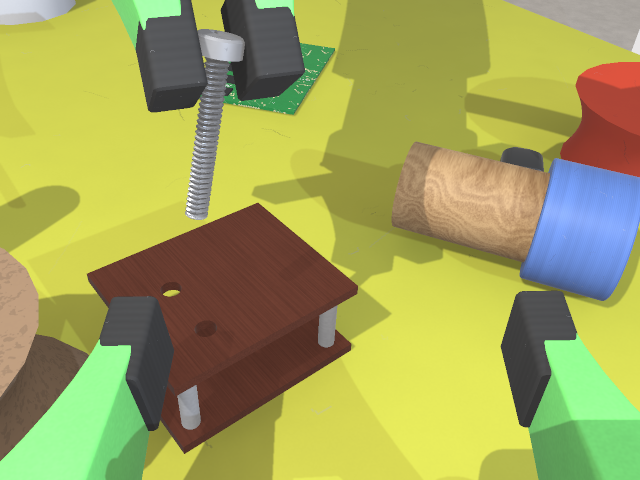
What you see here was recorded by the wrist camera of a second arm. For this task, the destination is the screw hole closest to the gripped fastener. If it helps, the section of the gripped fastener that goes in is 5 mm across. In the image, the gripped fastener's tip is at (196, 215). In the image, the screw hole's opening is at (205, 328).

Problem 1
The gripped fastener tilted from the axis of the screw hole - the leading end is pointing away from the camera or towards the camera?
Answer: Towards

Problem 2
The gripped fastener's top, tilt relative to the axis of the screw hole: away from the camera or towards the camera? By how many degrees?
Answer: Away, 11 deg

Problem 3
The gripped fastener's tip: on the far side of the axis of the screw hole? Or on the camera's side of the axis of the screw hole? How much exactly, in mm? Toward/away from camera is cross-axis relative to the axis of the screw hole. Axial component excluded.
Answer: Camera's side, 2.0 mm

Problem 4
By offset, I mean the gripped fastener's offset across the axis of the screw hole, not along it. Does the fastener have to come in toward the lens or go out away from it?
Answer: out

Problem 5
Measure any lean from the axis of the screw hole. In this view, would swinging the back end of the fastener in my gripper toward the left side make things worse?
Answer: No

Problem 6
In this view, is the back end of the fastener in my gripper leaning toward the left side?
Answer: No
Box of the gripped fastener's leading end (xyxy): [184, 210, 207, 220]
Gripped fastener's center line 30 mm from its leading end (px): (215, 77)
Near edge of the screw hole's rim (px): (206, 336)
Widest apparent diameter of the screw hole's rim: 23 px
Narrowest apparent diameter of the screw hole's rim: 16 px
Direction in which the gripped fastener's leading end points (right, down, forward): [-0.21, 0.88, 0.42]
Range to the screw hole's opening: 16.4 cm
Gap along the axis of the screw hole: 37.7 mm
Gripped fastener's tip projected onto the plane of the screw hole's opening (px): (207, 334)
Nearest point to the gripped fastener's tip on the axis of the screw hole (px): (194, 210)
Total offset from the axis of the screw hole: 2.0 mm
